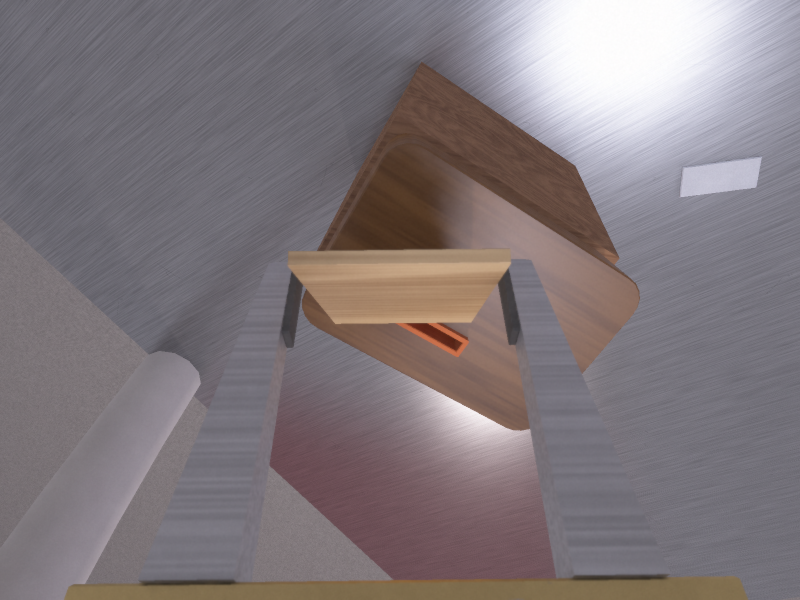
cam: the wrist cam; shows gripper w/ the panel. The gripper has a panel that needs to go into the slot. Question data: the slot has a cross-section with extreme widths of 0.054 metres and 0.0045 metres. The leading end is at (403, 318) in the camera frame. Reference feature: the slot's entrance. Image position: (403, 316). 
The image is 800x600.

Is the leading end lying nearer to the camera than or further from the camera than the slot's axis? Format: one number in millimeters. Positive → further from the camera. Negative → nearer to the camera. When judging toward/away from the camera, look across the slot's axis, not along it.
-0.1
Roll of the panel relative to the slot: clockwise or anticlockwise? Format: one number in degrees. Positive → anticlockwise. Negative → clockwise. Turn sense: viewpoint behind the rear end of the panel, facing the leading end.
+32
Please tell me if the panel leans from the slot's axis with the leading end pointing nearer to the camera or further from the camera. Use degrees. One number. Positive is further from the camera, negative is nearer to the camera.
+35
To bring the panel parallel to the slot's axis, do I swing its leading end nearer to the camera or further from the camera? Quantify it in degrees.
Nearer, 35°
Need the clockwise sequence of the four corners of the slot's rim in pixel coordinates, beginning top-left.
(346, 278), (462, 343), (456, 351), (340, 287)
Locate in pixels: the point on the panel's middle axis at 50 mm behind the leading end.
(401, 288)
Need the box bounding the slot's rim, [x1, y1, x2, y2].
[340, 278, 462, 351]
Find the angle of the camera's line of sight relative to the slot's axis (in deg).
24°
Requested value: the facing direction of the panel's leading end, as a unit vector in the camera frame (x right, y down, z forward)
[0.02, 0.22, 0.98]
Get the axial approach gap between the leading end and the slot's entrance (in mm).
2.6 mm
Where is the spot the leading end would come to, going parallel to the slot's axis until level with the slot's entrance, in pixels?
(402, 315)
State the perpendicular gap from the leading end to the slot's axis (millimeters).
0.1 mm
